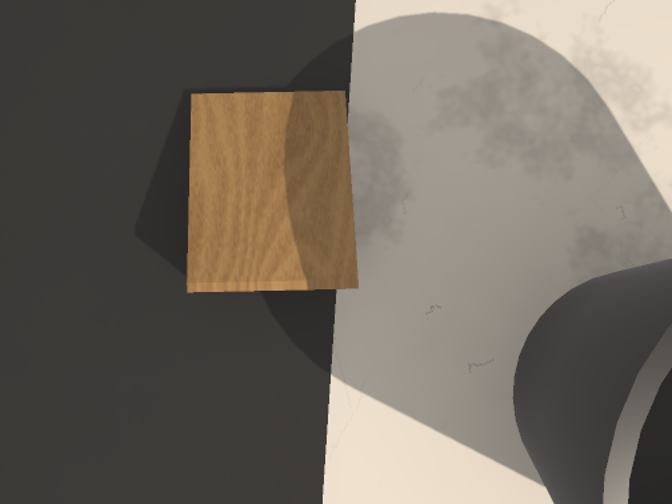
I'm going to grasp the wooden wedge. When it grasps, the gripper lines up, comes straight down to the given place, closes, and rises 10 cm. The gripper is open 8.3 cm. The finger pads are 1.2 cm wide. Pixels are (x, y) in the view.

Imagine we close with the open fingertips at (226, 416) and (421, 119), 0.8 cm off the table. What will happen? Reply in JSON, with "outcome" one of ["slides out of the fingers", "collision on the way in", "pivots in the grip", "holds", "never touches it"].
{"outcome": "slides out of the fingers"}
